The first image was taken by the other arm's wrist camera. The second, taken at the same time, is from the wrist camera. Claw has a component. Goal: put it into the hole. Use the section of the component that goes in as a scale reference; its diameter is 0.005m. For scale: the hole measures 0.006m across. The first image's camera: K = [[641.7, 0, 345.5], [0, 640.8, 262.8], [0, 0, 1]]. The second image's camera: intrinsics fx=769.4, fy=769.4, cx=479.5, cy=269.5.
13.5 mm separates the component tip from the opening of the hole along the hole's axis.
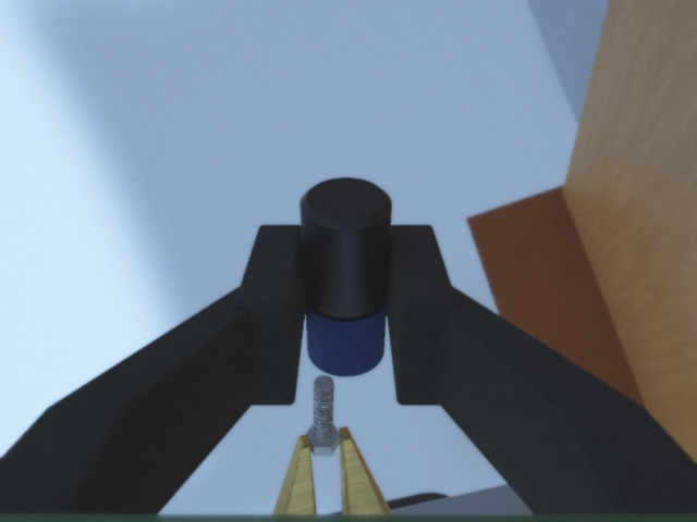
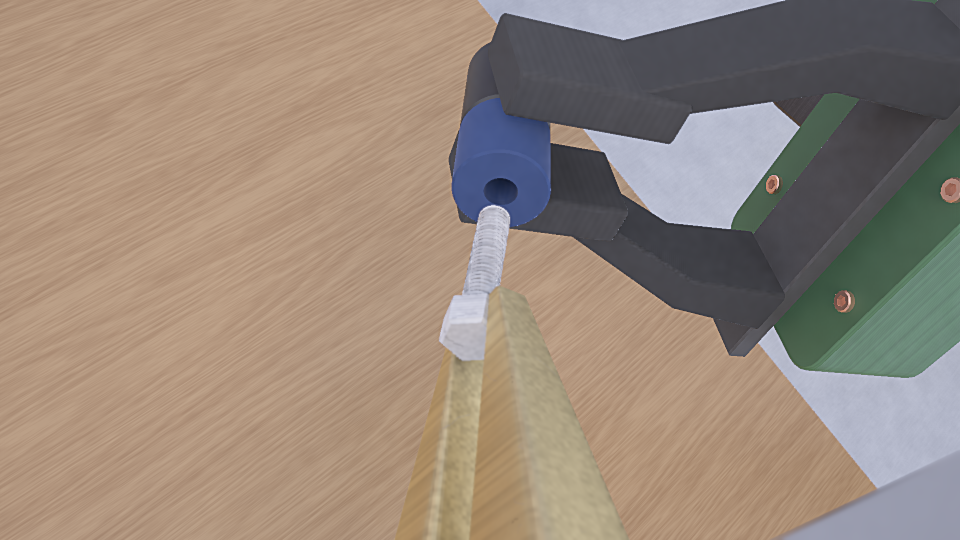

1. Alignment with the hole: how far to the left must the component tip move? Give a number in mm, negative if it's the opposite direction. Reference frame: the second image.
-0.7

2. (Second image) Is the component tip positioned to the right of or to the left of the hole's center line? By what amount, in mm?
Left, 0.7 mm

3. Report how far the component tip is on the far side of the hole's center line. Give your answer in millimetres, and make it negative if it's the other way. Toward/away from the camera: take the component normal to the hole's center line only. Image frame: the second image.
-5.6

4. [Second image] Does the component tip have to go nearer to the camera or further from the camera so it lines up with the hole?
Further

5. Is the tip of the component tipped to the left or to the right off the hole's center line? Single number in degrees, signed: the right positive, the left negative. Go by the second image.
3.8

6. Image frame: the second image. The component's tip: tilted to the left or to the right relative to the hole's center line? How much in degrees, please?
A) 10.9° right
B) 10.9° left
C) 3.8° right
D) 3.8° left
C

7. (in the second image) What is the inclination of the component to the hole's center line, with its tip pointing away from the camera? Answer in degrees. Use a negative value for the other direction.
3.0
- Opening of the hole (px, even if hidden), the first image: (345, 349)
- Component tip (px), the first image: (323, 382)
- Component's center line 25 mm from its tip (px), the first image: (323, 440)
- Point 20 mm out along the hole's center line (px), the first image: (345, 407)
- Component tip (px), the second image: (494, 217)
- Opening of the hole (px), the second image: (500, 191)
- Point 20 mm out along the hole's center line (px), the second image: (495, 273)
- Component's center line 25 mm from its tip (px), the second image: (473, 333)
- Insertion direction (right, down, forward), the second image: [0.06, -0.70, 0.71]
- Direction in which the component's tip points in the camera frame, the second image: [0.13, -0.65, 0.75]
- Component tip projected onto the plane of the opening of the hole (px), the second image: (498, 165)
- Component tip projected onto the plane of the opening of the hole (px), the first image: (322, 342)
